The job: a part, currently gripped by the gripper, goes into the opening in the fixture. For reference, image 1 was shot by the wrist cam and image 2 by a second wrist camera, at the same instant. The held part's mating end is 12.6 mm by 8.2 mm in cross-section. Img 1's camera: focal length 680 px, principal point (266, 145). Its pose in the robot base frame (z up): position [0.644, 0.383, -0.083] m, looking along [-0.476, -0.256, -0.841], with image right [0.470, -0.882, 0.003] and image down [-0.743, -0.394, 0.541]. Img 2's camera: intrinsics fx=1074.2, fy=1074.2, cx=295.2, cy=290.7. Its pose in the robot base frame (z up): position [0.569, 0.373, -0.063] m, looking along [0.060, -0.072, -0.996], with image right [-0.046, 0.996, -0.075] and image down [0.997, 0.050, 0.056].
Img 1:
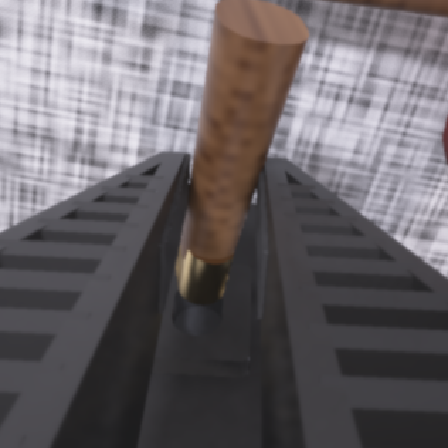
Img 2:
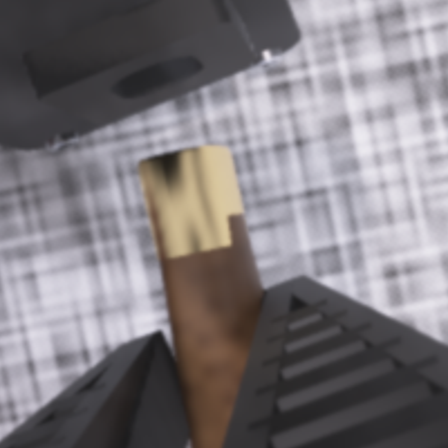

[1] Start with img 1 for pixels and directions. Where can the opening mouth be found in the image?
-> (198, 307)

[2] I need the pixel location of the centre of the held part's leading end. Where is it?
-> (198, 280)

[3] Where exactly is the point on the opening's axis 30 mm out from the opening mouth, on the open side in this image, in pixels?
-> (202, 177)

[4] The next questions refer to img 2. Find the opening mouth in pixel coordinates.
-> (158, 78)

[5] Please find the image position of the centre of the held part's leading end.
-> (183, 154)

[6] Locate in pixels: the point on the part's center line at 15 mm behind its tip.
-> (215, 297)

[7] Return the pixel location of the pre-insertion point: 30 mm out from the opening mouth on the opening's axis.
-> (261, 346)

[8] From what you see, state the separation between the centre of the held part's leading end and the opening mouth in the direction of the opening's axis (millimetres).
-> 8.6 mm

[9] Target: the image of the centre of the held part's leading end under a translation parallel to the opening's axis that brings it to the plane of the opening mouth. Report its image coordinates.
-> (153, 76)

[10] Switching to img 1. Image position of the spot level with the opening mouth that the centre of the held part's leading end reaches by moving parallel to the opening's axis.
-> (197, 314)

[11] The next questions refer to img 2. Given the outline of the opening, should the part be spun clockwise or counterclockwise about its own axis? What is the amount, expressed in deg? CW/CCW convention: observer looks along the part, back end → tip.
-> Clockwise, 11.7°

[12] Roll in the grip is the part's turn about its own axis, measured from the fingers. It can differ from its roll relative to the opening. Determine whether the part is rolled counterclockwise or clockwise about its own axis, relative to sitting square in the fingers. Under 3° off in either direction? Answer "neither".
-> Counterclockwise

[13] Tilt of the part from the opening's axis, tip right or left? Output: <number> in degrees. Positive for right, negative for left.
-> 8.7

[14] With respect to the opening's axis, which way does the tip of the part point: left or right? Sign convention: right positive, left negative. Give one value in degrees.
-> 8.7

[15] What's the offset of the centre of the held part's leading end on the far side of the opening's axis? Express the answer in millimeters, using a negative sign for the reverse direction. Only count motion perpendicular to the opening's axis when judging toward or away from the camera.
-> -1.8

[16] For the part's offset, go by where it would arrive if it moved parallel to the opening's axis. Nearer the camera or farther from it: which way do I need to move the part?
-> Farther from it.

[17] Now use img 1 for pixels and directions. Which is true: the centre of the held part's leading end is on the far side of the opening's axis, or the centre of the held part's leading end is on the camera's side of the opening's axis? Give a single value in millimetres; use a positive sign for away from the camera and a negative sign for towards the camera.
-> -1.8

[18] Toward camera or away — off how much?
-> 1.8 mm toward the camera.
